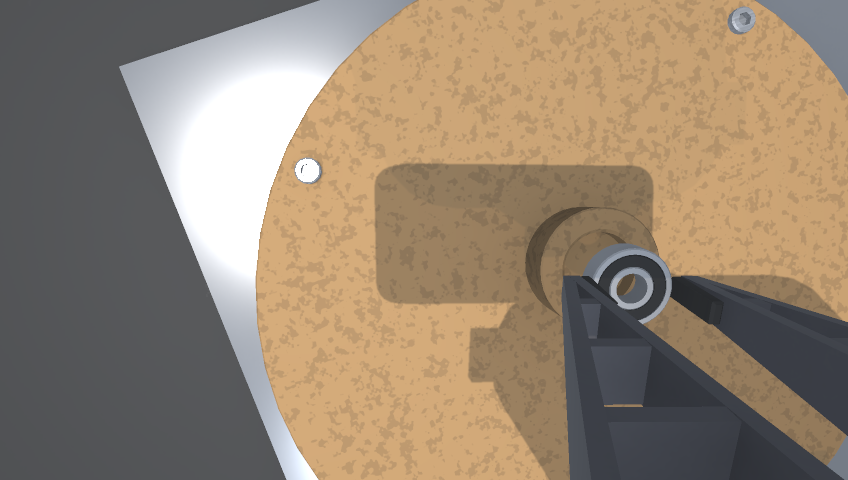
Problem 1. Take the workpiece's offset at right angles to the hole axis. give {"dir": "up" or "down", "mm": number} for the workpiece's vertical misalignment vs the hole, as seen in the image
{"dir": "down", "mm": 1.5}
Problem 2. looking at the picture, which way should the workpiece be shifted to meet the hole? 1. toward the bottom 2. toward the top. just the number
2
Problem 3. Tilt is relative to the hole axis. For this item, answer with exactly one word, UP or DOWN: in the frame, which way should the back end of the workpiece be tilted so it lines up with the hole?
UP
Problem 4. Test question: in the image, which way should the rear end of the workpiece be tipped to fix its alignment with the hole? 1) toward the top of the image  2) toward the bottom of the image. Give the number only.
1
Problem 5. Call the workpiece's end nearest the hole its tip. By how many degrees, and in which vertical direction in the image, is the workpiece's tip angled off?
7° up
